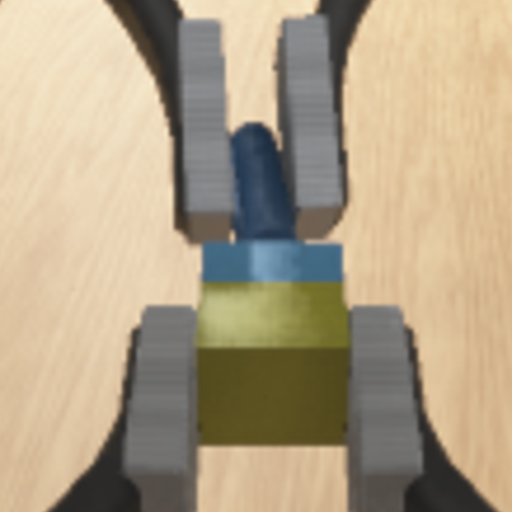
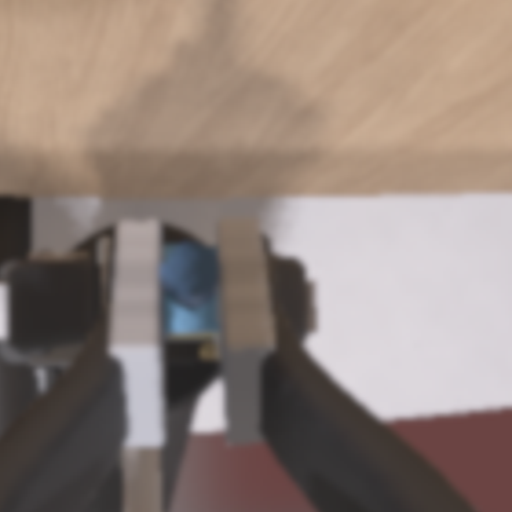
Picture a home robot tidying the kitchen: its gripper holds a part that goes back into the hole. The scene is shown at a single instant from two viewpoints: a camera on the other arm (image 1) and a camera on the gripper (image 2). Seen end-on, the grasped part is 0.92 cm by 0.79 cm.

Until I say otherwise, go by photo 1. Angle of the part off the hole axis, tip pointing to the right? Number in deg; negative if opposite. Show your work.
Tip at (272, 250)
30 mm back along its center line: (254, 152)
If it were straight, that would be at (272, 150)
The difference has a component of 18.1 px to the left
At about 6.03 px/mm, that's 18.1 / 6.03 = 3.0 mm
Its rear end leans asin(3.0 / 30) = 6° that way, so its tip points to the right
Answer: 6
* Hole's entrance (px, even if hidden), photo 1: (272, 289)
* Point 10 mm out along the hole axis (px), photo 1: (272, 250)
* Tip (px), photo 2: (194, 285)
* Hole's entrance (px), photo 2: (189, 288)
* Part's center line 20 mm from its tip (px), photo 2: (194, 276)
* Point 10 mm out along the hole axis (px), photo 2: (194, 284)
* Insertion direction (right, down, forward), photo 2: [-0.10, 0.28, 0.95]
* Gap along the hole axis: 9.9 mm
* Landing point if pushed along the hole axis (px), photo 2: (189, 288)
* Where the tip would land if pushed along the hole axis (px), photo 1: (272, 289)
